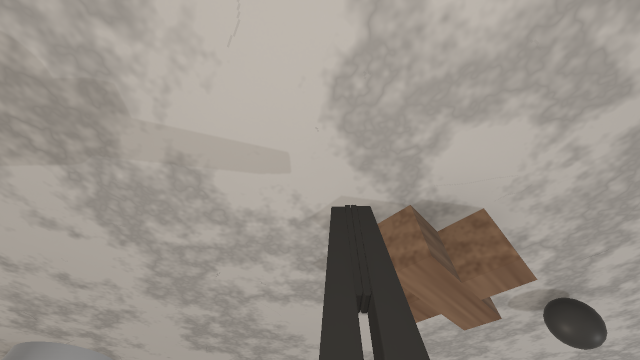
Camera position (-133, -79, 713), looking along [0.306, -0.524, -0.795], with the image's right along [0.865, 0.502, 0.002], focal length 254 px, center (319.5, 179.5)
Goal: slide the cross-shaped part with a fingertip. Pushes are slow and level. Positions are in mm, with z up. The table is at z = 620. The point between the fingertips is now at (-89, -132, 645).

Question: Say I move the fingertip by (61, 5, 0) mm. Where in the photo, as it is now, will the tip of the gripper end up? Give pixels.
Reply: (472, 257)

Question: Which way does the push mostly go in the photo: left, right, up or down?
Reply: right

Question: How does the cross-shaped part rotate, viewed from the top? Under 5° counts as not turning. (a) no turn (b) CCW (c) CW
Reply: c
